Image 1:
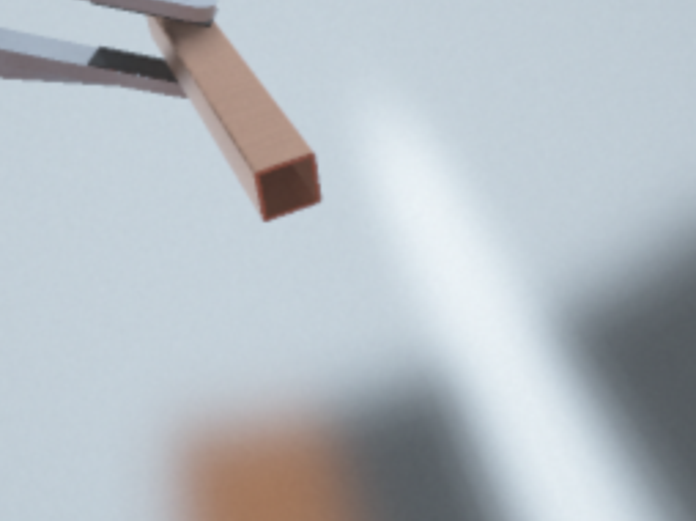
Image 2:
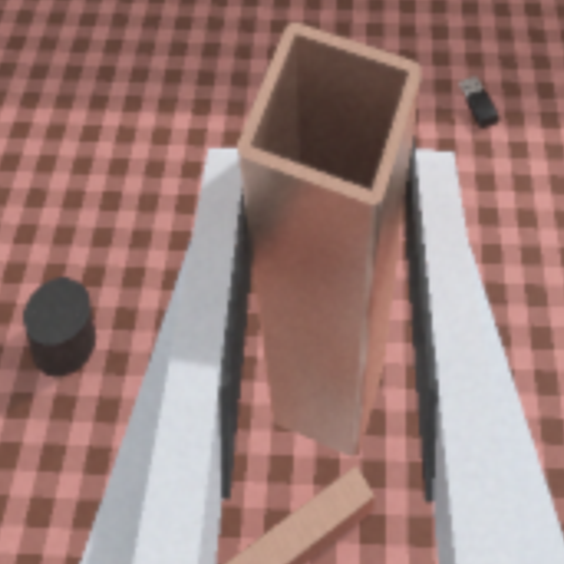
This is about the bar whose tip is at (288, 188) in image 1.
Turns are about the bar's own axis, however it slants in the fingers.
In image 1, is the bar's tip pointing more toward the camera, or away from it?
Toward
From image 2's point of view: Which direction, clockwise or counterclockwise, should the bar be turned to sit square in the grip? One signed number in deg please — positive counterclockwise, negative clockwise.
18.9
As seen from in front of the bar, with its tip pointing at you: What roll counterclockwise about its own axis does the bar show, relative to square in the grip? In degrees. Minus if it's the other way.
18.9
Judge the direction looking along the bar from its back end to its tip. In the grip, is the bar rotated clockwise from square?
Yes
